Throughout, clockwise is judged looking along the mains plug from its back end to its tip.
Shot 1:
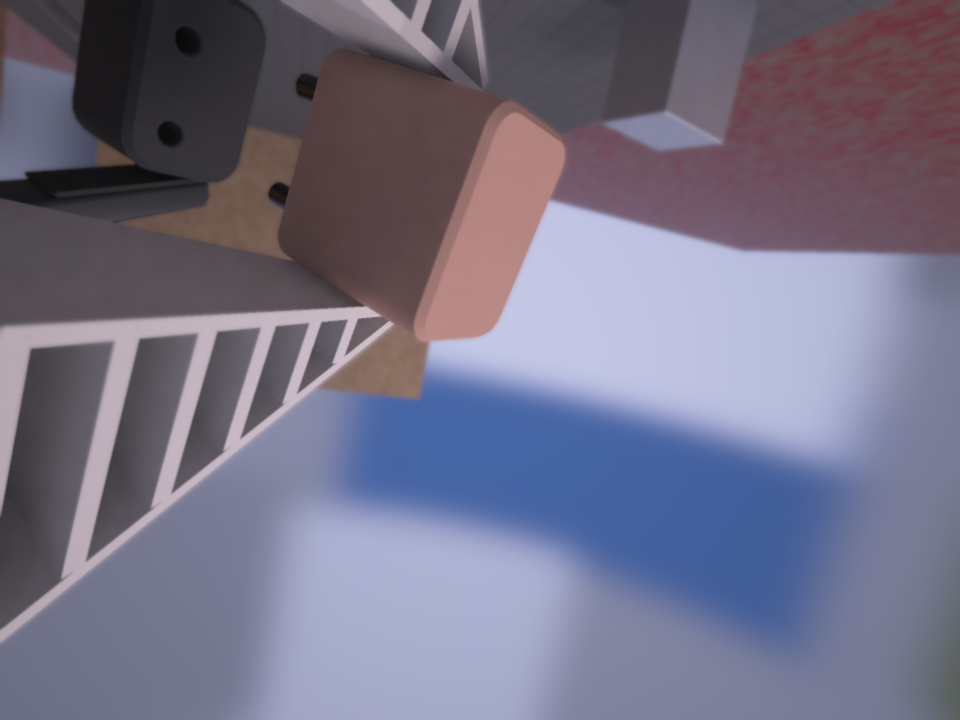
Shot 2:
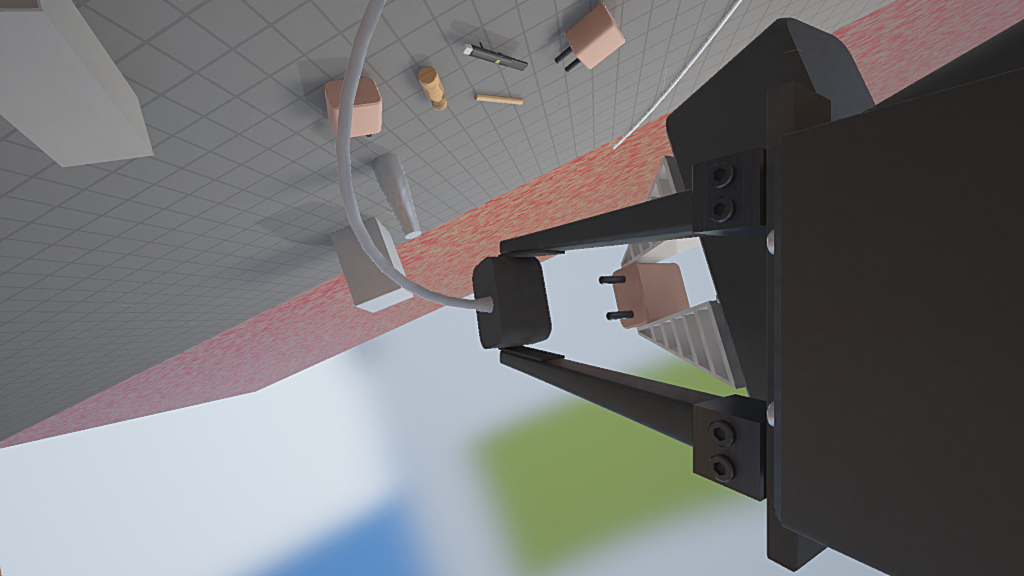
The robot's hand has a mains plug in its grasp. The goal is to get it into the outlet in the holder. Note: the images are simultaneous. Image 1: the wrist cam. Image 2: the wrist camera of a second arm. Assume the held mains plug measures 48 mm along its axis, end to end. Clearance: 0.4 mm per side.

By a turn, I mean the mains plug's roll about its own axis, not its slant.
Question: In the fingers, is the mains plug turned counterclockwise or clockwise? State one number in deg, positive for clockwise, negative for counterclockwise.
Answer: -2
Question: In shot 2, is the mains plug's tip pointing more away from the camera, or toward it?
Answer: Toward
